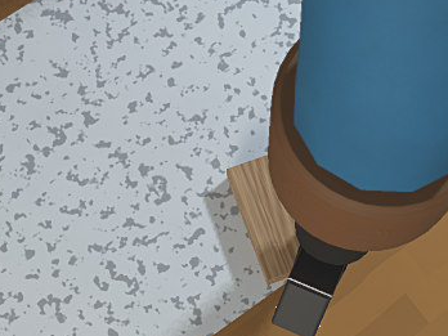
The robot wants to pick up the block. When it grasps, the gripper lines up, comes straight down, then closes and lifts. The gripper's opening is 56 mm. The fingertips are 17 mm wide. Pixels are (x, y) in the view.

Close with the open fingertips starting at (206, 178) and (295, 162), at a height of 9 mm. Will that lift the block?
Yes
